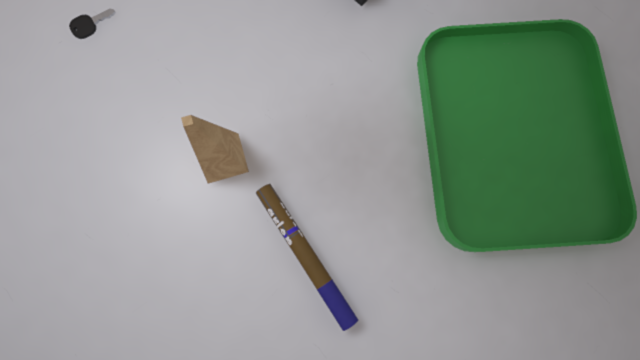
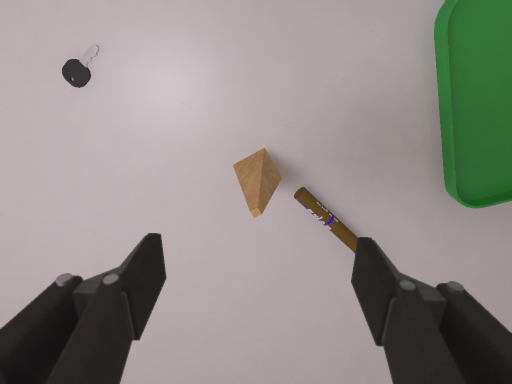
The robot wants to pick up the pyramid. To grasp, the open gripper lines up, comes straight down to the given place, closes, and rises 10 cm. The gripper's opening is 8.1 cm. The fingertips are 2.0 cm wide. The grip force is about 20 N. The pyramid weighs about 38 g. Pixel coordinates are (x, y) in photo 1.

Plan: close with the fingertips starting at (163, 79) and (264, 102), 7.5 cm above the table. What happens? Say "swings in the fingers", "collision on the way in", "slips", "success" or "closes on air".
closes on air
